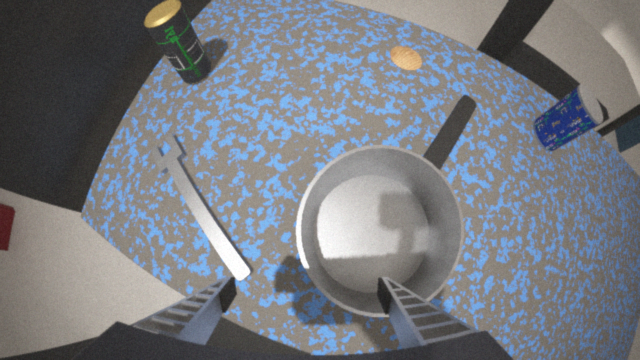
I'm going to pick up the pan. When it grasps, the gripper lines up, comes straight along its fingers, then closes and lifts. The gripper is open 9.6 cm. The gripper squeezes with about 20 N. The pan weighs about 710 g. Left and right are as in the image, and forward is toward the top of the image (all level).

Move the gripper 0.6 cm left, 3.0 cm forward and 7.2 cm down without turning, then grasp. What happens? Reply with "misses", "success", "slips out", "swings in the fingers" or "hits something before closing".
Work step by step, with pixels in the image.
Open fingertips: [254, 245] and [354, 245]
Their height above the table: 4.6 cm
Way in: clear.
The fingers overlap it by 2.1 cm from their tips.
Width at the pads: 0.9 cm
Once gripped, the pads press on it about 20° from head-on.
Weight: about 710 g
Center of mass: [381, 227]
That's more twist than the pads can resist.
Answer: swings in the fingers
